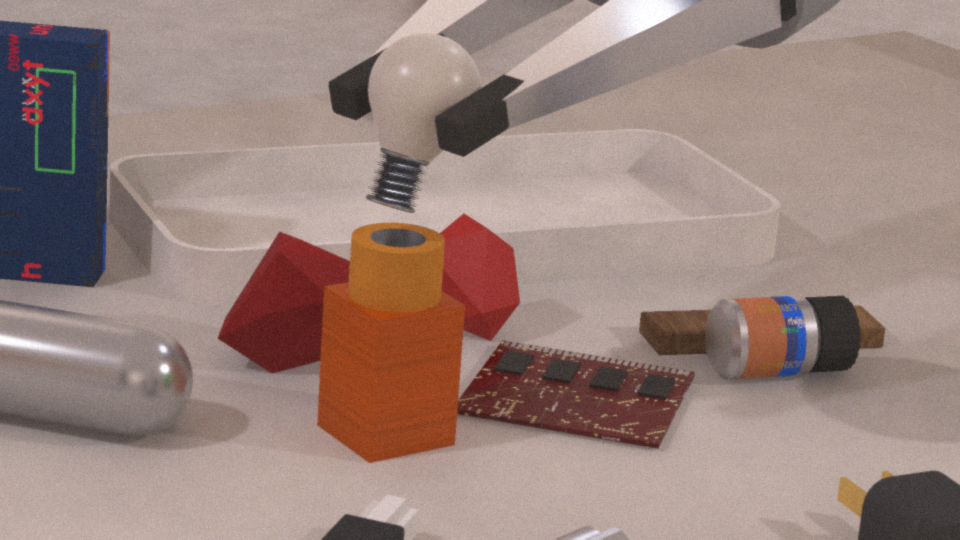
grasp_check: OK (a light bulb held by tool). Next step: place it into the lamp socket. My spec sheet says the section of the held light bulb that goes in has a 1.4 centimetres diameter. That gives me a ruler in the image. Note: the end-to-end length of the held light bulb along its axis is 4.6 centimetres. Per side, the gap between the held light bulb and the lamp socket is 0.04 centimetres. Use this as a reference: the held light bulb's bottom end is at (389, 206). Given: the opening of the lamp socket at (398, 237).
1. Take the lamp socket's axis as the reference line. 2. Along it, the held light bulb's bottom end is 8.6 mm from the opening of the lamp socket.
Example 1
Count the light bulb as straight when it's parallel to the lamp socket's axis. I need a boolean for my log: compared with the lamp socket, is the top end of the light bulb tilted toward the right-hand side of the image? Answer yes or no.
yes
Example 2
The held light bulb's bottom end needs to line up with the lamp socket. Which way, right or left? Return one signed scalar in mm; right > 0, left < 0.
2.7
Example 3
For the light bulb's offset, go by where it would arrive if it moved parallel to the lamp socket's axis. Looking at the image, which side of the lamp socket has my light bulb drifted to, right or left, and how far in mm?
Left, 2.7 mm
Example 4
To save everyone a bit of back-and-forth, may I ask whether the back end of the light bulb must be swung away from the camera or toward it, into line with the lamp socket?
Toward
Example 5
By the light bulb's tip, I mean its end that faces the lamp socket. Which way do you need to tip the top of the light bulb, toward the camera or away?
toward
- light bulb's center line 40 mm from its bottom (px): (434, 58)
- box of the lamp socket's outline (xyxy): [370, 228, 426, 247]
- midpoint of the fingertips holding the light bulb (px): (394, 118)
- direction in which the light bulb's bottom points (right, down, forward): [-0.29, 0.95, 0.07]
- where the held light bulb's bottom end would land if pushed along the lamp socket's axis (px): (387, 237)
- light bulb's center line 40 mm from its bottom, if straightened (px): (399, 57)
